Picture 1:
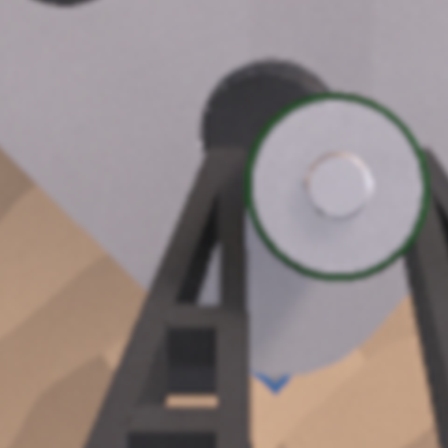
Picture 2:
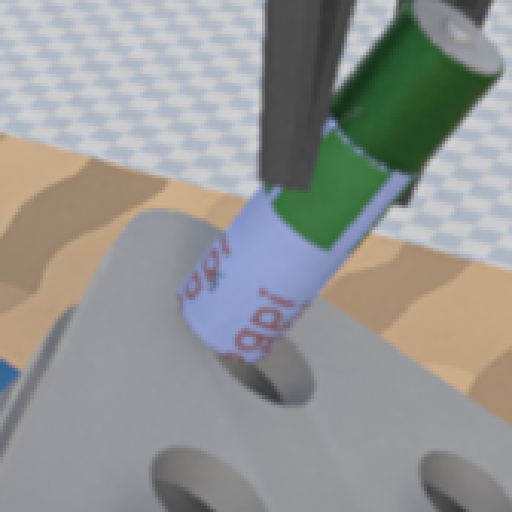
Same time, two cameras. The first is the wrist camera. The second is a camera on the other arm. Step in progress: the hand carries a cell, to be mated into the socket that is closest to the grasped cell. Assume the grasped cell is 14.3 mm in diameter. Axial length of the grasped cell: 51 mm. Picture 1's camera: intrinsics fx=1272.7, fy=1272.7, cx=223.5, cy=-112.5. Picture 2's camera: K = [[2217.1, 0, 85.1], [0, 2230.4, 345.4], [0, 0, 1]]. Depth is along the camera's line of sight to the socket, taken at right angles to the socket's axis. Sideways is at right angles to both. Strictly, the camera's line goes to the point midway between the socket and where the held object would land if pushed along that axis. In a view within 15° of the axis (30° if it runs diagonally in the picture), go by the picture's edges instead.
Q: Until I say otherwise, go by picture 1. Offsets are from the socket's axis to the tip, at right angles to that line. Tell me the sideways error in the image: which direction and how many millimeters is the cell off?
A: Right, 4 mm
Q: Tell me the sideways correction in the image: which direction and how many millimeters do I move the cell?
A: Left, 4 mm
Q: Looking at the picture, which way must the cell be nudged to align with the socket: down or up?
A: Up
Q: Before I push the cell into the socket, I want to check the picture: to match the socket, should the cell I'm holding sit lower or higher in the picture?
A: higher
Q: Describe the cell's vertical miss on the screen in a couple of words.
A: Too far down
